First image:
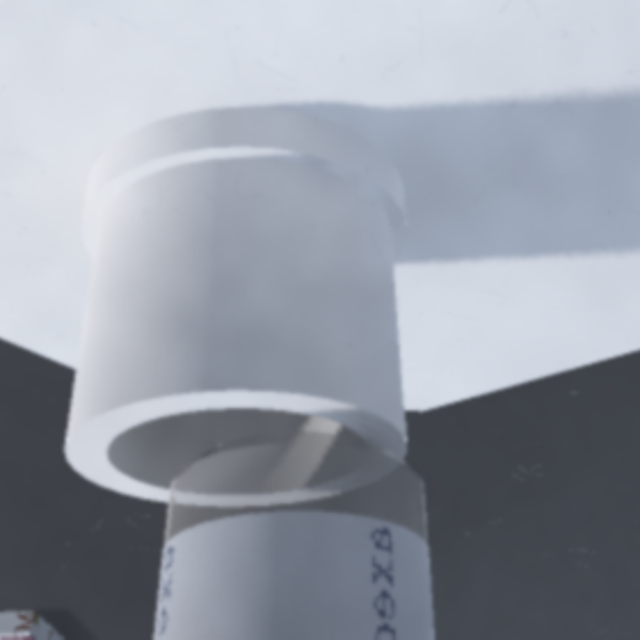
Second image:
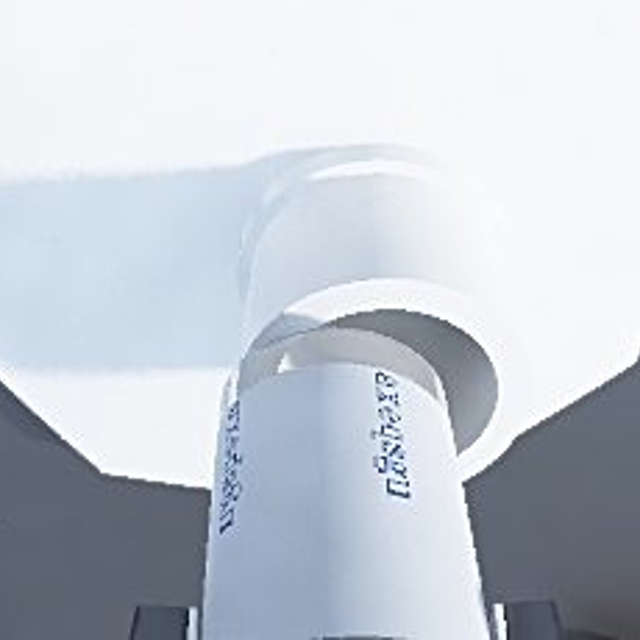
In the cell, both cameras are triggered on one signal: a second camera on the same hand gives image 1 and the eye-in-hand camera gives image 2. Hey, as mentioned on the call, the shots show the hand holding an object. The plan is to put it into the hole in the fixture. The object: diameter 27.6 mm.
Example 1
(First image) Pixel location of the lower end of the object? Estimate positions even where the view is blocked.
(298, 473)
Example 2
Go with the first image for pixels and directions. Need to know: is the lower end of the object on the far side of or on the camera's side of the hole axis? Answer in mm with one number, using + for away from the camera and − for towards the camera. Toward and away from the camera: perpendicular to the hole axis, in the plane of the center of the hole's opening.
0.9
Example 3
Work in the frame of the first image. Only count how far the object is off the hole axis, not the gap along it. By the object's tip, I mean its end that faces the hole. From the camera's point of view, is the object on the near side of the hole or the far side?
The far side.
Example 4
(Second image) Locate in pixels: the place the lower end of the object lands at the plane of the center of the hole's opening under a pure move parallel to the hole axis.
(332, 393)
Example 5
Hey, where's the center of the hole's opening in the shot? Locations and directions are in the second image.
(385, 399)
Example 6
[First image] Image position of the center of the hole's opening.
(239, 456)
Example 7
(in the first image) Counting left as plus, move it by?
6.6 mm
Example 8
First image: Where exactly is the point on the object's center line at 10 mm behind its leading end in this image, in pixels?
(296, 570)
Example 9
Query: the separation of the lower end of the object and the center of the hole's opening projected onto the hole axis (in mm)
1.7
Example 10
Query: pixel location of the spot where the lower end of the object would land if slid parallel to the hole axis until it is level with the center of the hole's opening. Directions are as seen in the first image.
(298, 458)
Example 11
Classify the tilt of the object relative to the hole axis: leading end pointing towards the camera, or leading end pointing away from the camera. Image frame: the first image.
away
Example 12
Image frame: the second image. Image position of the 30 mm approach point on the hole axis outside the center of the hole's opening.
(399, 575)
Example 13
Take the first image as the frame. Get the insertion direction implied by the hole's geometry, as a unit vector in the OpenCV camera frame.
[-0.04, -0.78, 0.63]
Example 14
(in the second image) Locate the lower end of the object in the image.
(332, 402)
